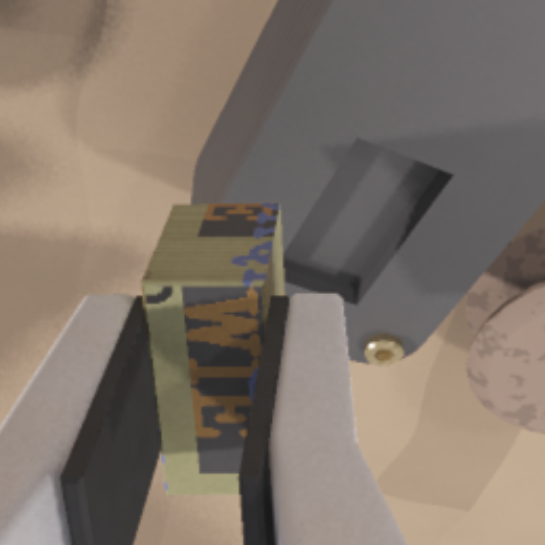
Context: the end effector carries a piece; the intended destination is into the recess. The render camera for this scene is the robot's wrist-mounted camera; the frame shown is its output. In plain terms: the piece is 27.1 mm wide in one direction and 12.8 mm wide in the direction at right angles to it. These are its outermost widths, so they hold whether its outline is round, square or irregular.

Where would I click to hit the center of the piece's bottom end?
(234, 303)
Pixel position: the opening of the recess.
(357, 228)
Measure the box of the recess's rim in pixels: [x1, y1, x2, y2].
[268, 137, 454, 305]
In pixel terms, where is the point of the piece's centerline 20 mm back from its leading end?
(214, 384)
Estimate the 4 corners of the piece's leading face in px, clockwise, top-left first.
(174, 202), (280, 202), (289, 395), (192, 395)
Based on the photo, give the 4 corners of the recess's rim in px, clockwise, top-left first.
(357, 137), (454, 174), (357, 305), (268, 276)
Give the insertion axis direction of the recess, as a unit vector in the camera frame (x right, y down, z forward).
[-0.02, -0.77, 0.63]
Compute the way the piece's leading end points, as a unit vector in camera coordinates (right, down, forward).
[0.00, -0.49, 0.87]
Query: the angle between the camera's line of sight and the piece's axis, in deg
28°
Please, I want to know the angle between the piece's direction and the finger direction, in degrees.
0°
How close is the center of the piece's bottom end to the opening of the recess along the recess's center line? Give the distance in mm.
17.7 mm
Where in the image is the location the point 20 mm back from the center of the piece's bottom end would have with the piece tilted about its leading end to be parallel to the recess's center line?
(225, 432)
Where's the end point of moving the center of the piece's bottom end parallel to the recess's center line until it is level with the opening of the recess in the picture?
(241, 207)
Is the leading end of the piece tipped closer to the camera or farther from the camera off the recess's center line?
Farther
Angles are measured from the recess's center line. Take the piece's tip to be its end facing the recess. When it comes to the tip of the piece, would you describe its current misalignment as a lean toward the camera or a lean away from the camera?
Away
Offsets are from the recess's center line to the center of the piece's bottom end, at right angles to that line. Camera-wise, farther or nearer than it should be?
Nearer
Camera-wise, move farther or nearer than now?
Farther
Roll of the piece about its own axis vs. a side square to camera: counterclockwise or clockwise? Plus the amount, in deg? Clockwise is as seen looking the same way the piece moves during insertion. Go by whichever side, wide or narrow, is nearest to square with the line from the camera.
Counterclockwise, 16°
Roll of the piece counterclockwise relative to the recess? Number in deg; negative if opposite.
27
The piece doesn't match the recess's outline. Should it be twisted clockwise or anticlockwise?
clockwise
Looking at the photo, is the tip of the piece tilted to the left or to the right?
To the right.
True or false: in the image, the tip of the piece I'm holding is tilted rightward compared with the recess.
True
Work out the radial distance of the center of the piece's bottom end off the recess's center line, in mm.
16.3 mm
